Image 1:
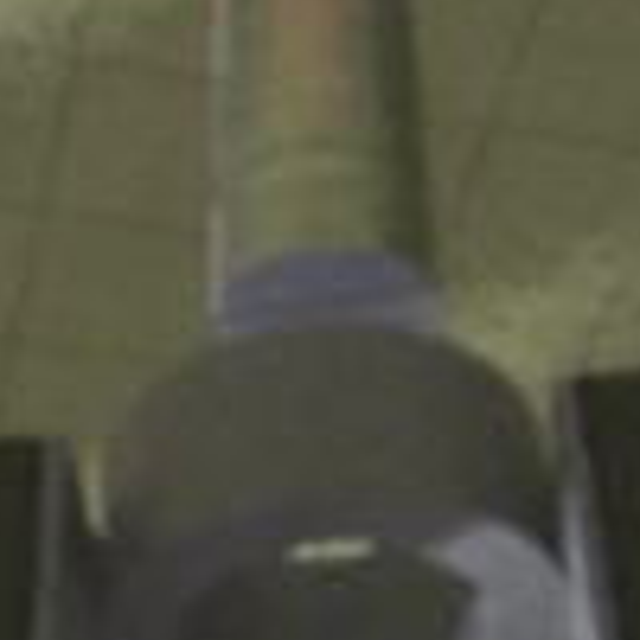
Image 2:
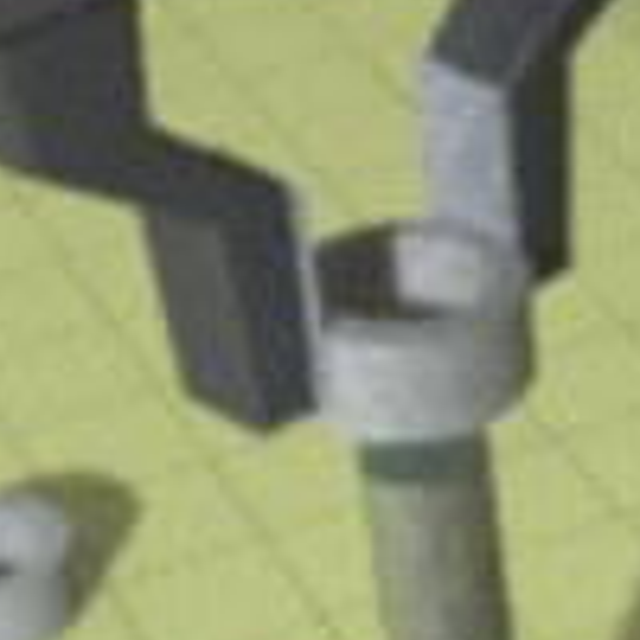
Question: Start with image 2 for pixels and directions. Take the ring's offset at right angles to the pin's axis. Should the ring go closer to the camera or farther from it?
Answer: Farther

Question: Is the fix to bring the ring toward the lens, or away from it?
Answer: Away from the lens, 0.9 mm.
